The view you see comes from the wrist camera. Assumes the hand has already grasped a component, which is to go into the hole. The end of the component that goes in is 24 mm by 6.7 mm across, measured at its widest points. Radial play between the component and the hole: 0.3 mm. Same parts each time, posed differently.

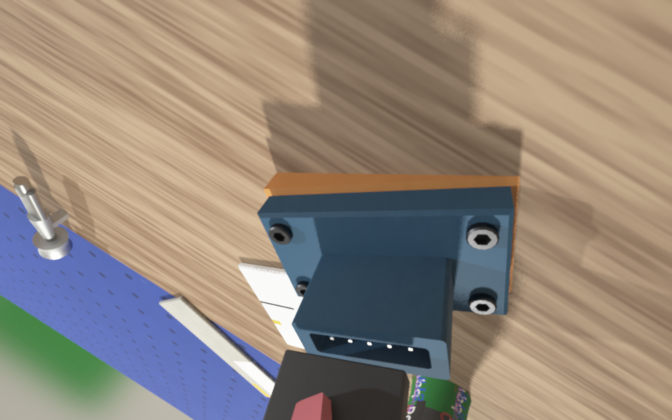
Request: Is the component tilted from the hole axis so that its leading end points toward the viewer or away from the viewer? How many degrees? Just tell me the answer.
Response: Toward, 11°
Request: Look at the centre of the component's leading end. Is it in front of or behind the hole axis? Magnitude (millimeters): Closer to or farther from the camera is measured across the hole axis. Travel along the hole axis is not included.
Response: In front, 0.7 mm
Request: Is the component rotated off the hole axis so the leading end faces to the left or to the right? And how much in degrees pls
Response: Left, 3°
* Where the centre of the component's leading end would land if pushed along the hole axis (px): x=351, y=343
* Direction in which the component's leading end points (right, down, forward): [0.24, -0.76, 0.60]
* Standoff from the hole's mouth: 4.5 mm

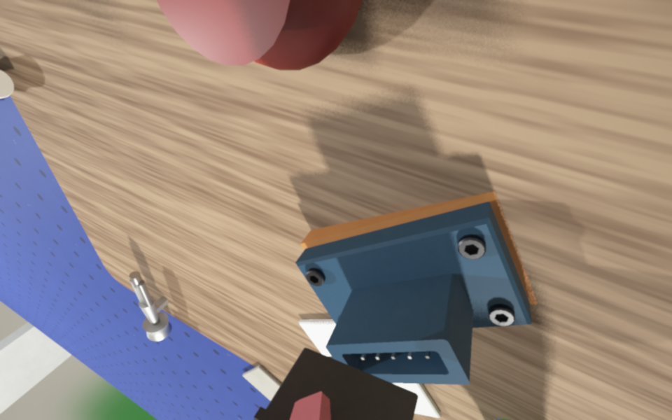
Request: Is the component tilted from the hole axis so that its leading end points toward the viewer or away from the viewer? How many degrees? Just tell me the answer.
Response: Away, 4°
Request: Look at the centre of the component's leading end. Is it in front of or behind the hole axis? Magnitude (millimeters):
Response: In front, 5.8 mm
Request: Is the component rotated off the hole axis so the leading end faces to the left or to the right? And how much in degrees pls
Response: Right, 3°
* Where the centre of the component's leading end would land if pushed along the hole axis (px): x=370, y=338
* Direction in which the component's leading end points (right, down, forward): [0.41, -0.44, 0.80]
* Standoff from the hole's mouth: 10.0 mm

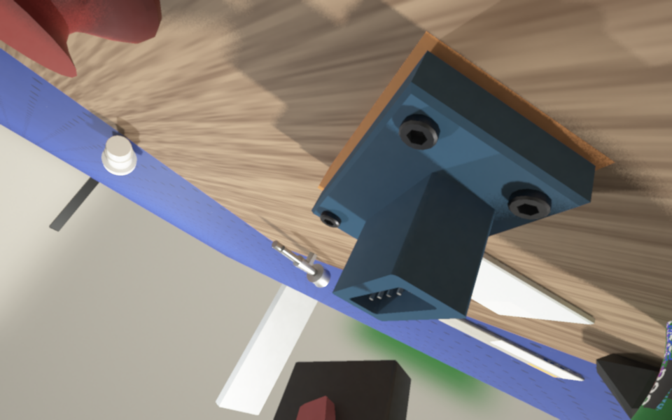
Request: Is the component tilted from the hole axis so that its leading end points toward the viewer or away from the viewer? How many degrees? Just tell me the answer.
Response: Away, 21°
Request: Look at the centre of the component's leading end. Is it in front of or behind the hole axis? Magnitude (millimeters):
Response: Behind, 8.5 mm
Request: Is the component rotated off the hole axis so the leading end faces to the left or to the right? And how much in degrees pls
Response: Left, 7°
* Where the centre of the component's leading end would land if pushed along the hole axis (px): x=373, y=308
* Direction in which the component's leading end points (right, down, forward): [0.29, -0.62, 0.73]
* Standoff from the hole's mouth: 12.9 mm

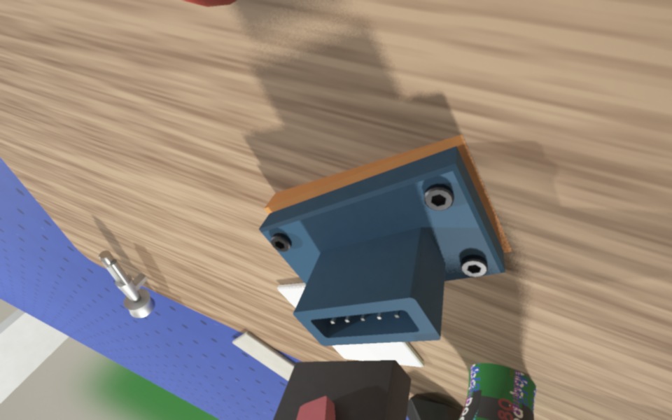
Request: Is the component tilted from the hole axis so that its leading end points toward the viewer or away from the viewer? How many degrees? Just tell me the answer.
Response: 0°
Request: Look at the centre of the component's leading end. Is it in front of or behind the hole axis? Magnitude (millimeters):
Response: 0.0 mm
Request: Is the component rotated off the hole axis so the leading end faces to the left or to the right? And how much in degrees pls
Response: 0°
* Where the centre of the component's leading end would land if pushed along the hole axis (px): x=361, y=325
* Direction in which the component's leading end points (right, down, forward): [0.29, -0.62, 0.73]
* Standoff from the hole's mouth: 10.0 mm

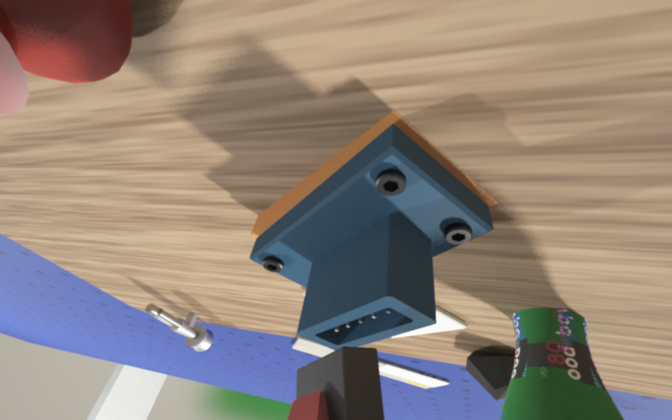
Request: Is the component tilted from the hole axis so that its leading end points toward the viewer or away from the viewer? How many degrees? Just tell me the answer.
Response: Toward, 9°
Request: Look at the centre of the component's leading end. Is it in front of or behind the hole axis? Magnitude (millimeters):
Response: In front, 4.3 mm
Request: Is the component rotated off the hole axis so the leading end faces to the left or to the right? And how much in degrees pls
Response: Left, 11°
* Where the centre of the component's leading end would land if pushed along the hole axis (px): x=338, y=317
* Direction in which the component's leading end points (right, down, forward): [-0.04, -0.84, 0.55]
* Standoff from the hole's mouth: 8.7 mm

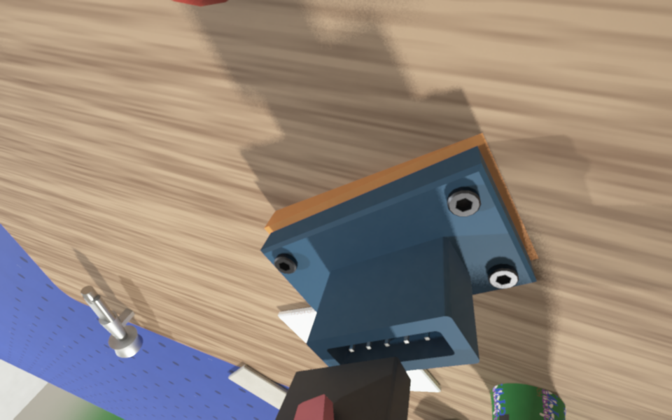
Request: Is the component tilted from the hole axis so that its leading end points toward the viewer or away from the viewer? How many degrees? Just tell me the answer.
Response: Away, 9°
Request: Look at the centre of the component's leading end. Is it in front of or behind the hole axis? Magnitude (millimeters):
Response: Behind, 6.8 mm
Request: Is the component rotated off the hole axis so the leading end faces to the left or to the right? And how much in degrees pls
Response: Right, 3°
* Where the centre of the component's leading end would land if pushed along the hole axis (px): x=352, y=362
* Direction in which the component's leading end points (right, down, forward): [0.27, -0.44, 0.85]
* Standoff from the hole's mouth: 2.7 mm

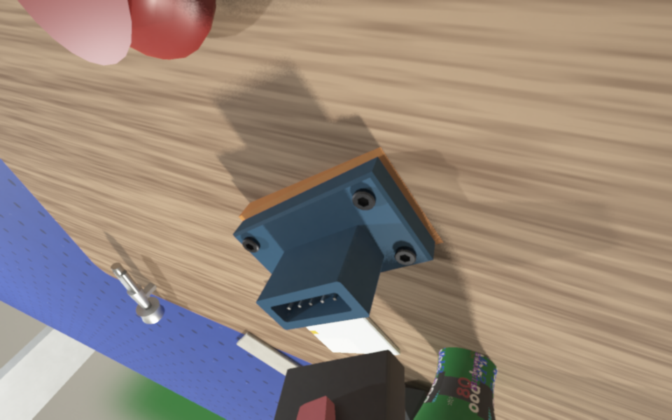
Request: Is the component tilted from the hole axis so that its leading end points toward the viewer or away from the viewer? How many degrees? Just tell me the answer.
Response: Away, 5°
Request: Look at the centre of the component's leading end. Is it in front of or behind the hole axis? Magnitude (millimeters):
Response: In front, 12.8 mm
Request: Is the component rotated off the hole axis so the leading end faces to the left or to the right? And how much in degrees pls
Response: Left, 8°
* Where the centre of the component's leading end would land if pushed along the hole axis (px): x=362, y=298
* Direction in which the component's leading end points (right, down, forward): [0.15, -0.60, 0.79]
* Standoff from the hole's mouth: 16.9 mm

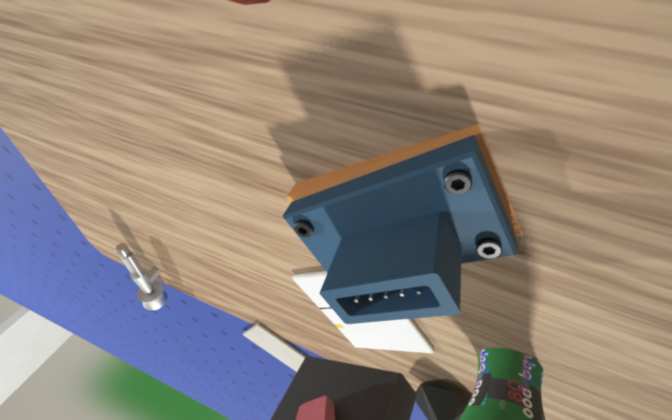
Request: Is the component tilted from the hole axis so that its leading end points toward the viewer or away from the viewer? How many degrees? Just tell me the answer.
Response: Toward, 4°
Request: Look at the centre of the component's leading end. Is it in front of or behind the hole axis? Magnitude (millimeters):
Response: In front, 0.8 mm
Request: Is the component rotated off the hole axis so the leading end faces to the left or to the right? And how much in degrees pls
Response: Right, 9°
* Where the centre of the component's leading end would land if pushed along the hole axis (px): x=375, y=297
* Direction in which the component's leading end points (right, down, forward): [0.44, -0.62, 0.65]
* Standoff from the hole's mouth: 18.1 mm
